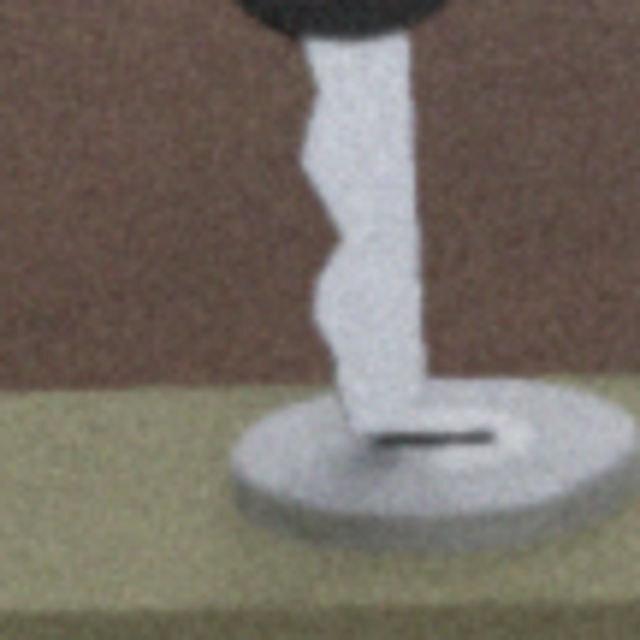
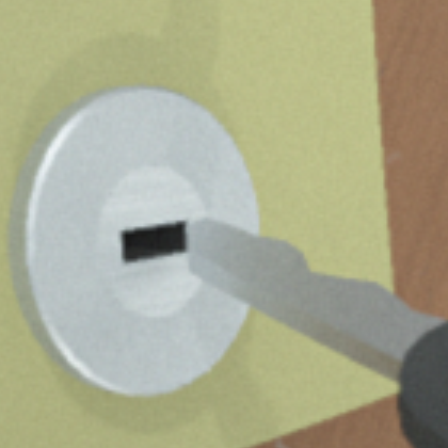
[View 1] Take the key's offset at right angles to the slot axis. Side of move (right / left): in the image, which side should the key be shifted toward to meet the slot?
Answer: Right
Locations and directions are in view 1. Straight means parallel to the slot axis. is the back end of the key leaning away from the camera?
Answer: yes
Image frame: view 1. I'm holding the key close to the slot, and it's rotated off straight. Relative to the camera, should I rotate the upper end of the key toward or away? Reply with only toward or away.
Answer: toward
